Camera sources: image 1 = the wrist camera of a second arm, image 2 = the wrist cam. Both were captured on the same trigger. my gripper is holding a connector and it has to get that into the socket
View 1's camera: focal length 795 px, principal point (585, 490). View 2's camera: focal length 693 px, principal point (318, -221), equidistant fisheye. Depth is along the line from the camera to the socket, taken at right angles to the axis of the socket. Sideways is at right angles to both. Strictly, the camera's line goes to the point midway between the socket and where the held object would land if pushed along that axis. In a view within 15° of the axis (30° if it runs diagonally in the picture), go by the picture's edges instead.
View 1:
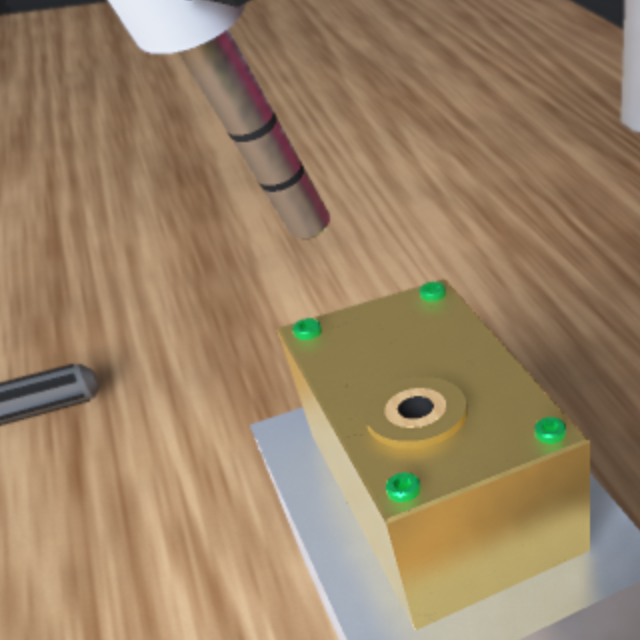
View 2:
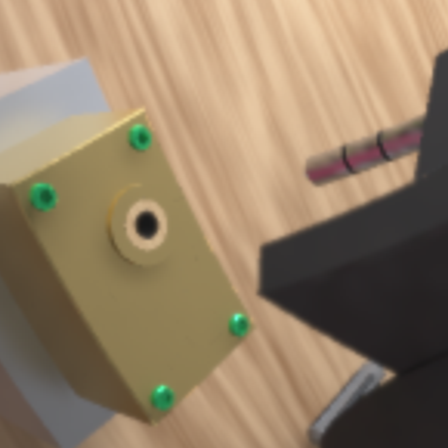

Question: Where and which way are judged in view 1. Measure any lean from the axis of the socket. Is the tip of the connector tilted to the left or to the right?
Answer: The tip is tilted to the right.

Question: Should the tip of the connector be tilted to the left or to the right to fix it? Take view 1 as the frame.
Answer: The tip should be tilted to the left.

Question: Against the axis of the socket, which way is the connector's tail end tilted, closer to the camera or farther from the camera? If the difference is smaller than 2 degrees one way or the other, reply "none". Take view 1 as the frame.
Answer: Closer

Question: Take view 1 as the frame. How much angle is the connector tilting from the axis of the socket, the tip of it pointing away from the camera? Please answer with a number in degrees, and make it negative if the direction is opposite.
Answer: 9.8

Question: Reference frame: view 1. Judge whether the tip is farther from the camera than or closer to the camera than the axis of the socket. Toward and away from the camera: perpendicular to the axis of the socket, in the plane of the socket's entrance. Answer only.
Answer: Closer

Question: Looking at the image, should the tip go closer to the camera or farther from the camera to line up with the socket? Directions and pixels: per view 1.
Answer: Farther
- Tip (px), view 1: (312, 228)
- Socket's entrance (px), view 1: (415, 407)
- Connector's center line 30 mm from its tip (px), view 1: (190, 18)
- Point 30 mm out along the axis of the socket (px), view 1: (387, 267)
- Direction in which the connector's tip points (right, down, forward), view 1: [0.17, 0.51, 0.85]
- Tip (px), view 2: (310, 173)
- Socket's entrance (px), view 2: (146, 225)
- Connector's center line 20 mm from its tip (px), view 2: (401, 140)
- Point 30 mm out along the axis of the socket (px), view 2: (241, 229)
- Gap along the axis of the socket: 42.7 mm
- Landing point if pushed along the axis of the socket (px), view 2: (168, 179)
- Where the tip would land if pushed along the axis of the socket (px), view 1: (370, 445)

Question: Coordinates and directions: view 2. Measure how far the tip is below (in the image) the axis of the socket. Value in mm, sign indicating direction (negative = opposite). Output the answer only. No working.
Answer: -11.0

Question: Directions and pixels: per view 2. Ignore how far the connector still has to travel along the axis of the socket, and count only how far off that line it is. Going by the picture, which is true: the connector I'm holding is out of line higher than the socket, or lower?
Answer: higher

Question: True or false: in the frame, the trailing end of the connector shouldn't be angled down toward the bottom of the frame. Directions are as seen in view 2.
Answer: False

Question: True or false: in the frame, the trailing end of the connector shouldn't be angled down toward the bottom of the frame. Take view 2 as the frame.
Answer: False
